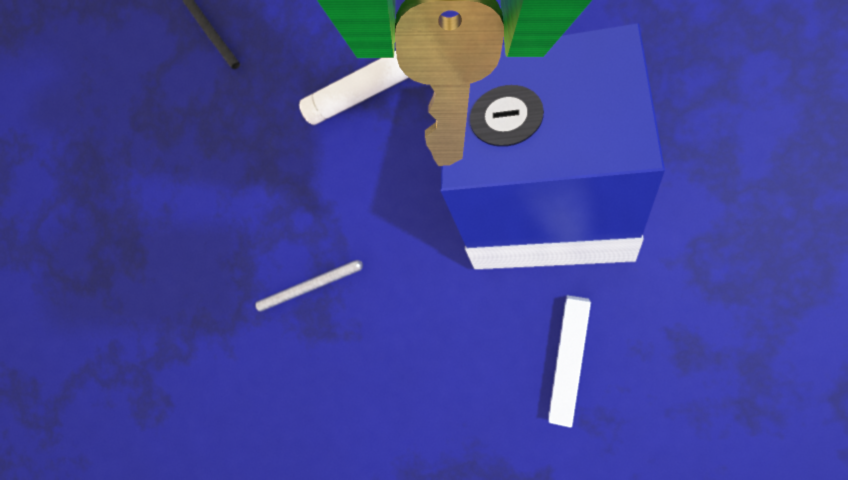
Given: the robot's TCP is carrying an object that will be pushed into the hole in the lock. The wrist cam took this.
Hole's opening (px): (506, 114)
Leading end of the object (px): (443, 162)
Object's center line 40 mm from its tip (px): (449, 32)
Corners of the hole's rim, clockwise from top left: (492, 112), (519, 109), (519, 115), (492, 118)
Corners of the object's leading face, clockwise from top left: (438, 158), (448, 158), (449, 165), (438, 165)
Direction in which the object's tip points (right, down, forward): [0.01, 0.41, 0.91]
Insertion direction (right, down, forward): [0.25, 0.39, 0.88]
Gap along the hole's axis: 43.1 mm
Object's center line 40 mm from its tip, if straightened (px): (394, 39)
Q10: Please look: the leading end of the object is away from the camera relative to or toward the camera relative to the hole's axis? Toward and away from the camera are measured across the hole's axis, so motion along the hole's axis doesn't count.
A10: Toward
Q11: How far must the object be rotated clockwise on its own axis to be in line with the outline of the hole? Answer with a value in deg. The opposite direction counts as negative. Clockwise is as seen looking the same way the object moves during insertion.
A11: +3.0
